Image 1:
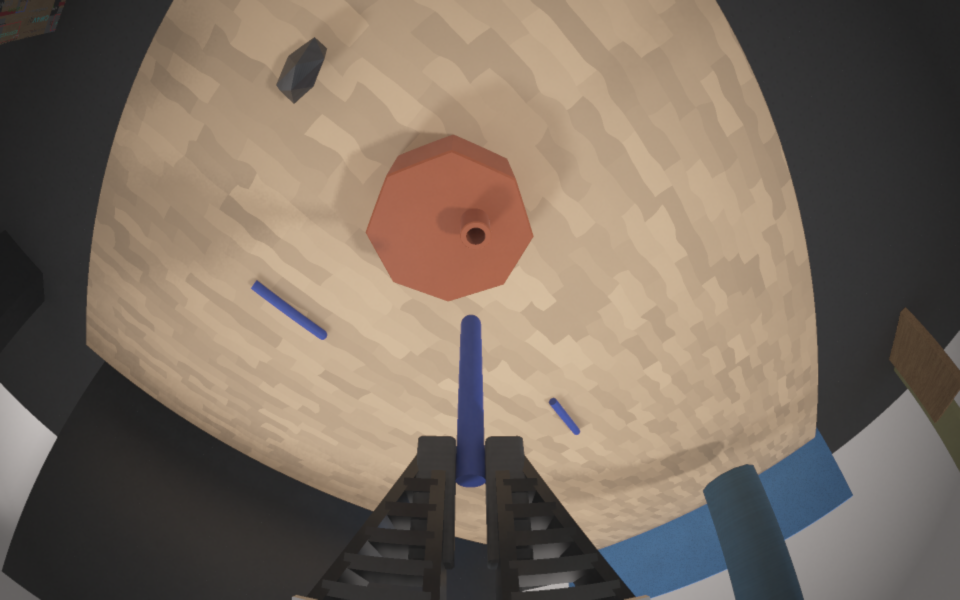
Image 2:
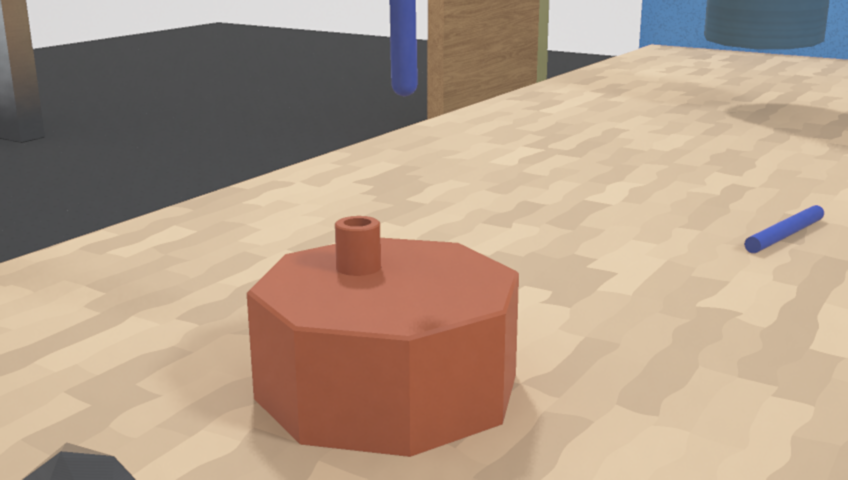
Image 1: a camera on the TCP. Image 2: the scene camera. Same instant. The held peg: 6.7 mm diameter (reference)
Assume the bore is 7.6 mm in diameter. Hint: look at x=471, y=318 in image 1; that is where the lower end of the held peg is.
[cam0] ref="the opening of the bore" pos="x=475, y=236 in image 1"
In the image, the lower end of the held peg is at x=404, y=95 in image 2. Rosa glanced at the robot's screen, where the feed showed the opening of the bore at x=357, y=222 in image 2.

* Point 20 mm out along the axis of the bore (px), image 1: x=478, y=262
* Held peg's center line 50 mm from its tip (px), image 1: x=470, y=451
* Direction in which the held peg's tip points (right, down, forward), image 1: [-0.02, -0.58, 0.81]
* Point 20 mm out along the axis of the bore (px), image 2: x=355, y=149
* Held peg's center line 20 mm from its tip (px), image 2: x=402, y=16
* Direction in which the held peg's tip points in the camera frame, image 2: [0.02, 0.93, 0.36]
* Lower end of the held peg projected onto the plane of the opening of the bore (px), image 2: x=406, y=221
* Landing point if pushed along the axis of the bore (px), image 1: x=468, y=264

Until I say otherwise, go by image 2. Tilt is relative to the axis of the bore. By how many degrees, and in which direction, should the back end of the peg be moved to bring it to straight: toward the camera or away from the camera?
2°, away from the camera

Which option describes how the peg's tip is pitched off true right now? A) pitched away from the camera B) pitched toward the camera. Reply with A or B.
A

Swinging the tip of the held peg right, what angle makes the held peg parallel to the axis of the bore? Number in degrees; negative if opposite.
-1

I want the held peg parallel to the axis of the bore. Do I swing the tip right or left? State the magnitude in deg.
Left, 1°
